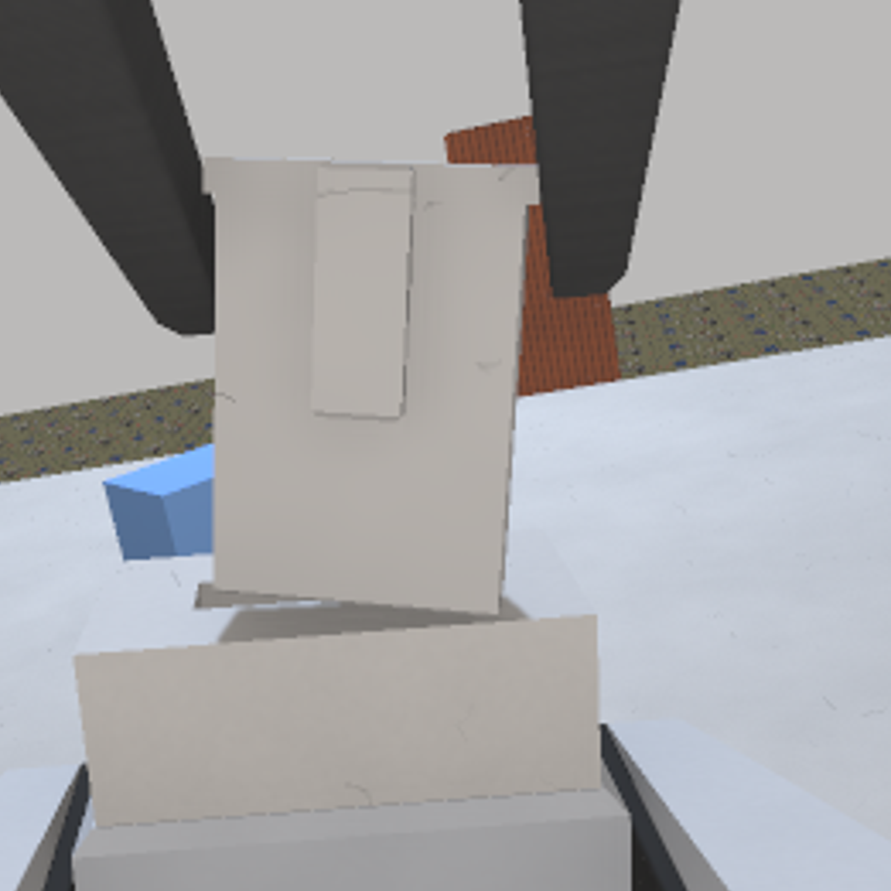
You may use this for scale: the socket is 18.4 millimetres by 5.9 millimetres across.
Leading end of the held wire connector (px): (359, 592)
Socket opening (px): (330, 585)
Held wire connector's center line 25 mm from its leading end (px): (375, 191)
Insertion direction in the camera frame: [0.08, 0.96, 0.27]
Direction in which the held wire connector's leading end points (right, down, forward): [-0.03, 0.96, 0.28]
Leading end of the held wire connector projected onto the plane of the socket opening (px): (361, 608)
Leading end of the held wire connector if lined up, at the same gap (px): (329, 570)
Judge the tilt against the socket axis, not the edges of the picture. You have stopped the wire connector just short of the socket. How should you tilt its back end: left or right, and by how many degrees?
Left, 6.0°
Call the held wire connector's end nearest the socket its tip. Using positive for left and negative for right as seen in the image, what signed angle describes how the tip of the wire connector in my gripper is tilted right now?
6.0°
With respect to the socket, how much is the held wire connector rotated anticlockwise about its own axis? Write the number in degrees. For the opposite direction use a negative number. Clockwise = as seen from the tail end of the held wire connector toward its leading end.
-11.9
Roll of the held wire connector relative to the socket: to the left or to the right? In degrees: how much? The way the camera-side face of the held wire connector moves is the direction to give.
Left, 11.9 degrees
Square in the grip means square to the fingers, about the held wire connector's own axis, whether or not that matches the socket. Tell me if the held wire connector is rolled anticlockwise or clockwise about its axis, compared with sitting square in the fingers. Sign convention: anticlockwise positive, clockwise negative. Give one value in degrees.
-0.2
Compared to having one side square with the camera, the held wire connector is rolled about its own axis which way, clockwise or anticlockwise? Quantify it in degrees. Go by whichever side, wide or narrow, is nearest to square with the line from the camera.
Clockwise, 8.7 degrees
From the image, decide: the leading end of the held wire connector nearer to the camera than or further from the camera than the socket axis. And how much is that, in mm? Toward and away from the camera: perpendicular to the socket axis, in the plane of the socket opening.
Nearer, 5.4 mm
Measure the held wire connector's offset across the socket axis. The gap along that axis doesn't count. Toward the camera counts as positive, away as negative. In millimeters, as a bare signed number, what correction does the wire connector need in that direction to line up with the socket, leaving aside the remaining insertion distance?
-5.4
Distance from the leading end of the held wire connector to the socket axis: 5.7 mm
